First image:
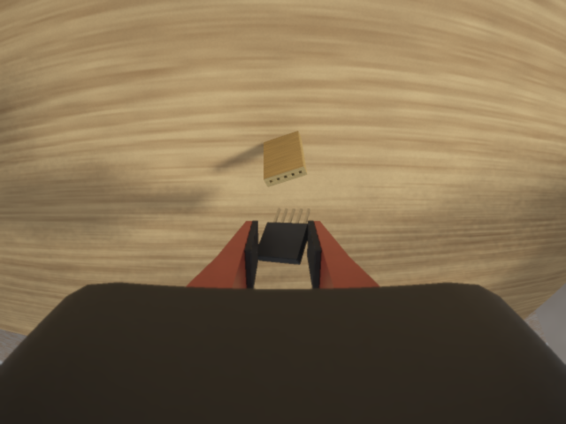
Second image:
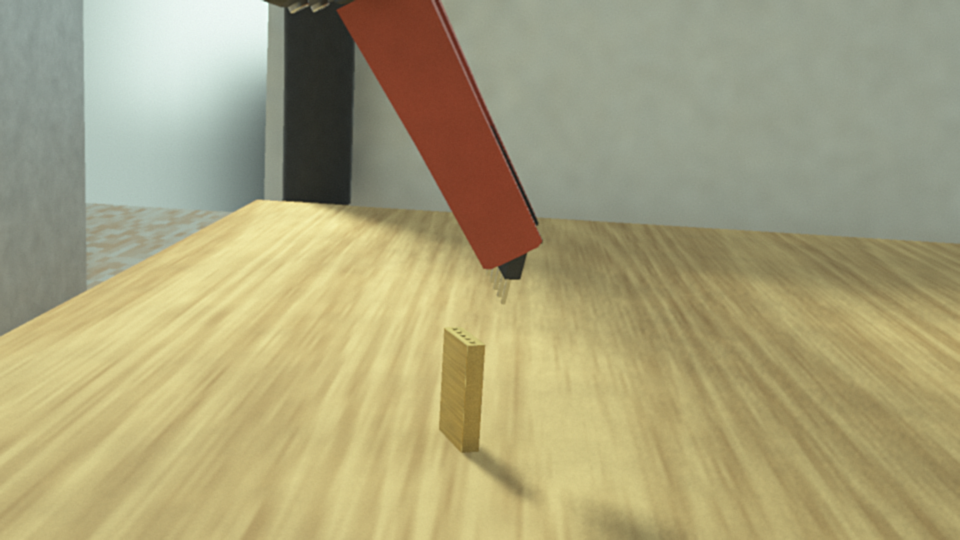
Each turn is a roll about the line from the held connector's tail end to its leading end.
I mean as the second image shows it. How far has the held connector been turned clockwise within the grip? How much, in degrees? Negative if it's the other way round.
-20
